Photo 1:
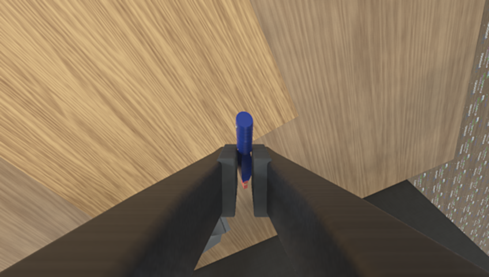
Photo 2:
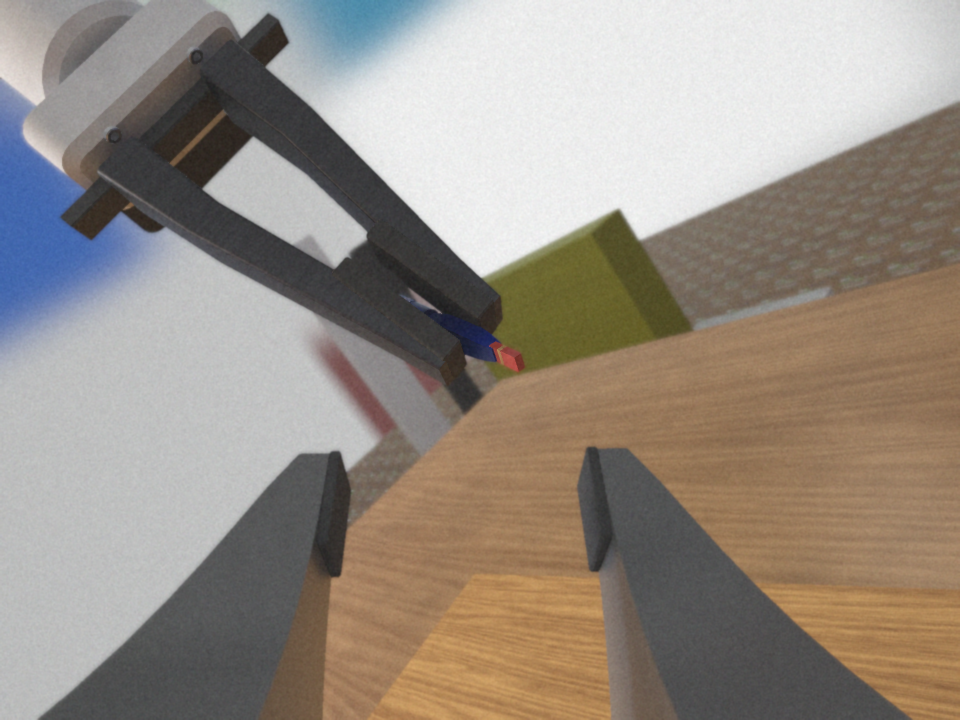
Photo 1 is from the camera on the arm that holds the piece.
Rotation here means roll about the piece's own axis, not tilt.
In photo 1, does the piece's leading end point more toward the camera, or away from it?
away
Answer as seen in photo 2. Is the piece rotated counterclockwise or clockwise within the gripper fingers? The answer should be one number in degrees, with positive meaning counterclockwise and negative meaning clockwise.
-21
